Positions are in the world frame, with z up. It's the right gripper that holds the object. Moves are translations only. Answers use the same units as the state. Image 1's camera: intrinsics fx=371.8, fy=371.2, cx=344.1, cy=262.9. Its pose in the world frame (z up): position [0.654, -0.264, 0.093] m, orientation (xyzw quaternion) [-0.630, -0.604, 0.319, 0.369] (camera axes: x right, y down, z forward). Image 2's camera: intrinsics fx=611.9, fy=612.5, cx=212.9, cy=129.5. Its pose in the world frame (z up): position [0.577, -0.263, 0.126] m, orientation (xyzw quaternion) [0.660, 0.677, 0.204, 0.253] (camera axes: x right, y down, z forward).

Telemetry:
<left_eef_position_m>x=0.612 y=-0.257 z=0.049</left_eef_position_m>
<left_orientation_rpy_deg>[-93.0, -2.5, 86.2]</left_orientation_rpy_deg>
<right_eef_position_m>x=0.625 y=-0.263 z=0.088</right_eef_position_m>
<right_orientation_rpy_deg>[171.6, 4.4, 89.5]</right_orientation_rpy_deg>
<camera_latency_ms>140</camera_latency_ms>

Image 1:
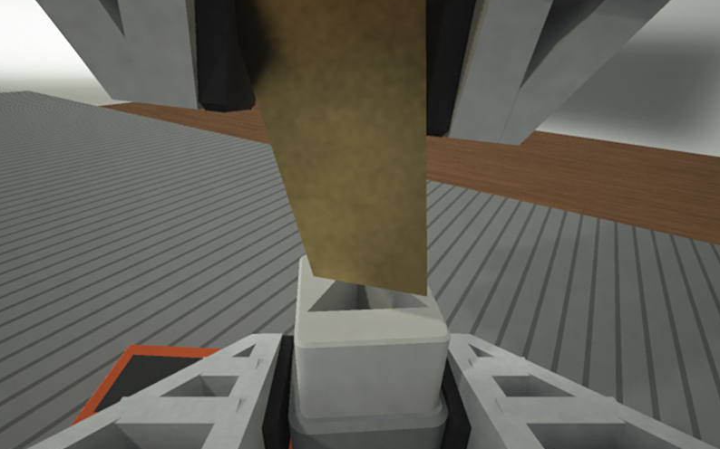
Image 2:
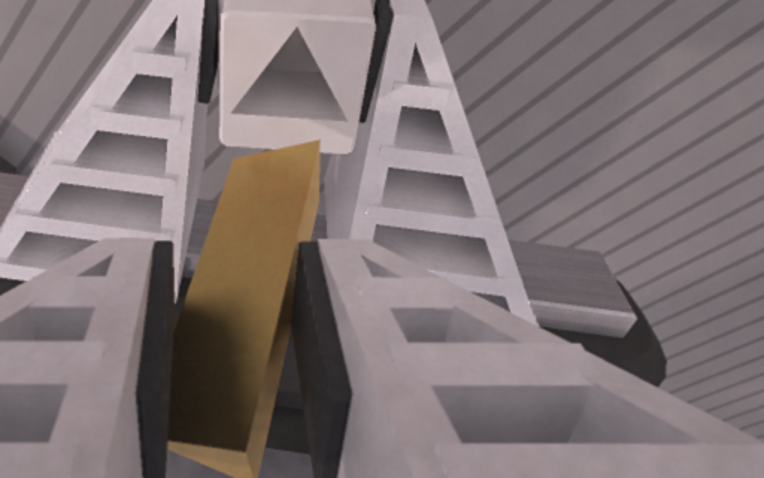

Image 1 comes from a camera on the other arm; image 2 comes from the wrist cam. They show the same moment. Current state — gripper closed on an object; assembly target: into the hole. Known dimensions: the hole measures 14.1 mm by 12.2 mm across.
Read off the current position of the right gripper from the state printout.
x=0.625 y=-0.263 z=0.088

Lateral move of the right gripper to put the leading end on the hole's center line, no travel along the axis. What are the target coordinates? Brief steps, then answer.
Now at x=0.625 y=-0.263 z=0.088
Move by x=-0.006 y=0.000 z=0.000
x: 0.625 - 0.006 = 0.619
y: -0.263 + 0.000 = -0.263
z: 0.088 + 0.000 = 0.088
So: x=0.619 y=-0.263 z=0.088

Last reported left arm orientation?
[-93.0, -2.5, 86.2]
